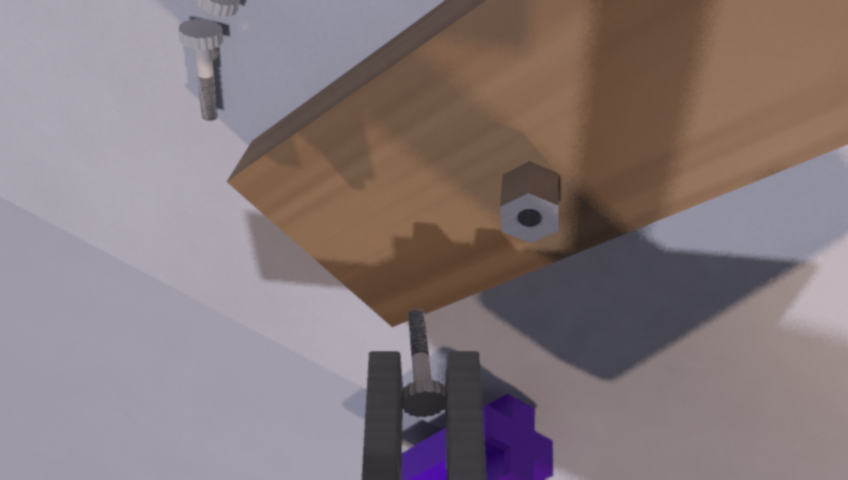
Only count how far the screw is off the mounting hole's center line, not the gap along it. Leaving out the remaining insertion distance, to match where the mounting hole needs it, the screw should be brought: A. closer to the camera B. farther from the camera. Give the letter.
A
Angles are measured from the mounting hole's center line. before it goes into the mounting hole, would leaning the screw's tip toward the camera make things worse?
no
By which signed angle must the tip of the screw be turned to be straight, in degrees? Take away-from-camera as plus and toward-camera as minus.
-2°
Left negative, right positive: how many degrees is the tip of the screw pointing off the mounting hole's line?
-13°
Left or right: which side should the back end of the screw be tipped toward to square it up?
Left
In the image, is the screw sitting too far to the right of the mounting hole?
No
